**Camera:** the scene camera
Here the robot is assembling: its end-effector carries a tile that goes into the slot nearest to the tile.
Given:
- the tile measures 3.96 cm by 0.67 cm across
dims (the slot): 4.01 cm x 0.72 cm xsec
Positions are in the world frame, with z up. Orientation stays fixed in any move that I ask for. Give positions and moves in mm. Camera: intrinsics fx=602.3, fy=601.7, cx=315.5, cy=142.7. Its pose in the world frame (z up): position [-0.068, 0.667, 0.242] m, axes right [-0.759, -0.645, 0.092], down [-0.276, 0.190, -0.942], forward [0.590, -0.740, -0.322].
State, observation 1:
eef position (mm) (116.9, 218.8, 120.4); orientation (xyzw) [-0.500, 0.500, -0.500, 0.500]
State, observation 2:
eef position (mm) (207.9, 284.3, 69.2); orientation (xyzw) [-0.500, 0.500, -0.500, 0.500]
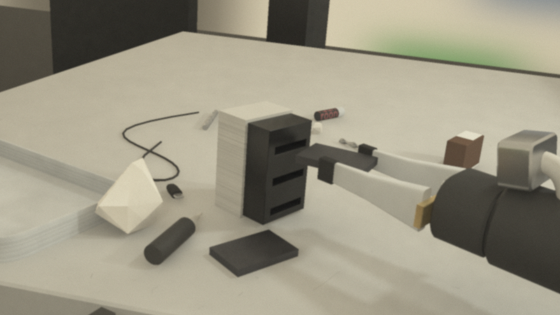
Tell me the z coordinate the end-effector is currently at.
69.2
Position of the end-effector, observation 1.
(116.9, 218.8, 120.4)
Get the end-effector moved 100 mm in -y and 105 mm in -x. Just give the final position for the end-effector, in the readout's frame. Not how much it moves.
(102.9, 184.3, 69.2)
